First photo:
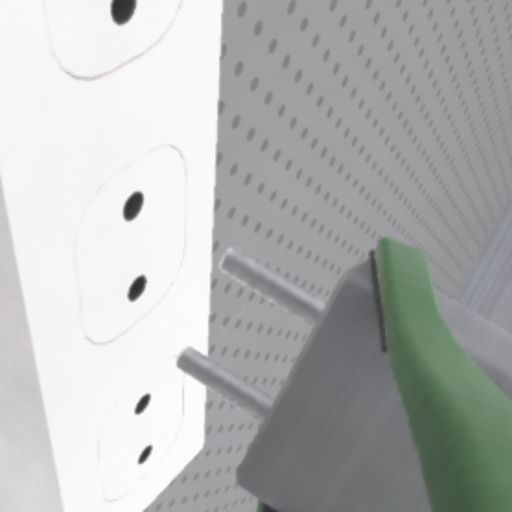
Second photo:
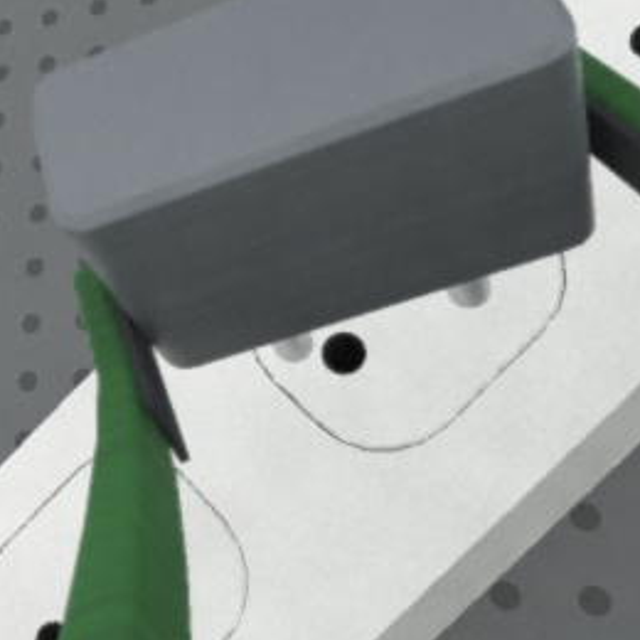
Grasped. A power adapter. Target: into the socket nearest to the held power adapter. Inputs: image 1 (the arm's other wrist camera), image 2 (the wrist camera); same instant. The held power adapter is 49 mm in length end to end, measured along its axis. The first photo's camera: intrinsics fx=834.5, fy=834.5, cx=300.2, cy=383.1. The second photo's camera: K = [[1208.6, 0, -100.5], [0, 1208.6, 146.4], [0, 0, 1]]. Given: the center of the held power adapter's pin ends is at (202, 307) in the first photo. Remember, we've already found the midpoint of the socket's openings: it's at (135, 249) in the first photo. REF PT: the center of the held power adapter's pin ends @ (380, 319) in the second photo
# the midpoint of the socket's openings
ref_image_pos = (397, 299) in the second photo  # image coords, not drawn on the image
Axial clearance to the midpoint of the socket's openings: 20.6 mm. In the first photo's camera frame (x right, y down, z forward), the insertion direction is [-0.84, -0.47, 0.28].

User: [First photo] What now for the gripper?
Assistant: Tilt the power adapter's tail end 3° up in the image and 9° towards the camera, pivoting on its tip. Roll it 26° counterclockwise, as seen from its tail end. Move the power adapter 3.1 mm up in the image and 8.4 mm away from the camera. Then slide it straight in.
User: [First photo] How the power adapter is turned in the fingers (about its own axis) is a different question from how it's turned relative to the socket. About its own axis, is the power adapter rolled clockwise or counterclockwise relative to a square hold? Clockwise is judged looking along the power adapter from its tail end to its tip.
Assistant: clockwise
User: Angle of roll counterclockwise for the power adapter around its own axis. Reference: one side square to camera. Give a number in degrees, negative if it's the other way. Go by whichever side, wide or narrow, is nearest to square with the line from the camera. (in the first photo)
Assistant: +25
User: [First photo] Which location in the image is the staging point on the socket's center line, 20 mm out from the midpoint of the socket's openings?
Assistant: (227, 299)
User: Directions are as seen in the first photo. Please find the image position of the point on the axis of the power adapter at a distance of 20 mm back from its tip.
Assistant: (307, 373)
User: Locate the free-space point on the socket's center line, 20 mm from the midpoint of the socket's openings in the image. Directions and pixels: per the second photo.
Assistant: (356, 248)
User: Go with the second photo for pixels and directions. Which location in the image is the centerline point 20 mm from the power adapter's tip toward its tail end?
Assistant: (343, 233)
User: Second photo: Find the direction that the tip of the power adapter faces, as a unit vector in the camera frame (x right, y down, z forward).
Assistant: [0.46, 0.52, 0.72]
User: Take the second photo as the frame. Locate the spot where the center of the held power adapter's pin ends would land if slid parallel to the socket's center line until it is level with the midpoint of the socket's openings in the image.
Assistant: (421, 366)
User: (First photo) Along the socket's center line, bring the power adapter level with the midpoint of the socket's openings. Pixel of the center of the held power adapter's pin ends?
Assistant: (104, 252)
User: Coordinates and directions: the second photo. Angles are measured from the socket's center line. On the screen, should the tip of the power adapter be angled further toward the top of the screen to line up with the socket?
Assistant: Yes
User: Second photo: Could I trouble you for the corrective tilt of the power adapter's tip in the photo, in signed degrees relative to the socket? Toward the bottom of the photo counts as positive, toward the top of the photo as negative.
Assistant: -8°
